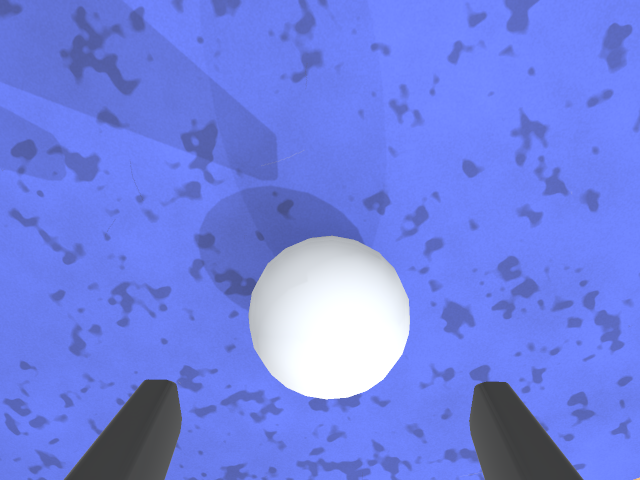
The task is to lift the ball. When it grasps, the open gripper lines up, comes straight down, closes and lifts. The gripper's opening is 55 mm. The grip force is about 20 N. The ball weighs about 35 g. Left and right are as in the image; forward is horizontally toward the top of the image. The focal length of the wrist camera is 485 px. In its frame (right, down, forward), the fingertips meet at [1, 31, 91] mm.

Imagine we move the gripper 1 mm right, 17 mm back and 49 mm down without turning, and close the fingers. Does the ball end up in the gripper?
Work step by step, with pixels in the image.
Open fingertips: [236, 329] and [423, 330]
Their height above the table: 29 mm
Way in: clear.
The fingers overlap it by 19 mm from their tips.
Width at the pads: 46 mm
Once gripped, the pads press on it about 10° from head-on.
Weight: about 35 g
Center of mass: [329, 315], 1 mm horizontally from the middle of where it's gripped
The pads can hold that.
Answer: Yes.
